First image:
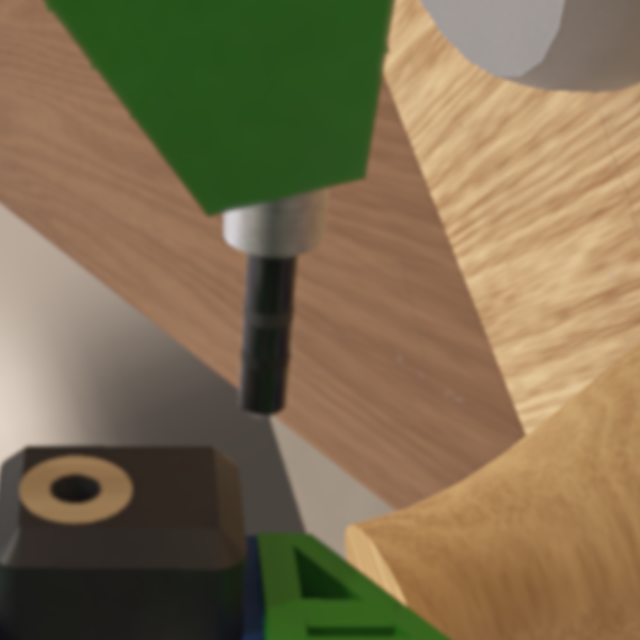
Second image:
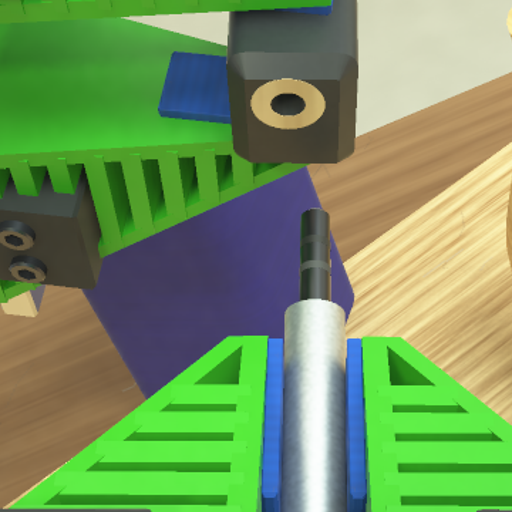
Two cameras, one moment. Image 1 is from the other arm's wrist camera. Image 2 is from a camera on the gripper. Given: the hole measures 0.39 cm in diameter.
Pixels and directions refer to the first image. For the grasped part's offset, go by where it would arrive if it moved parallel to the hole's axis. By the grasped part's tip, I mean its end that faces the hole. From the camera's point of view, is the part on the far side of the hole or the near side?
The far side

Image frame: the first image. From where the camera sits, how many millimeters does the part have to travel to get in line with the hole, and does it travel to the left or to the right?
13.3 mm, to the left

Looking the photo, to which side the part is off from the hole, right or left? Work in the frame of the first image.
Right
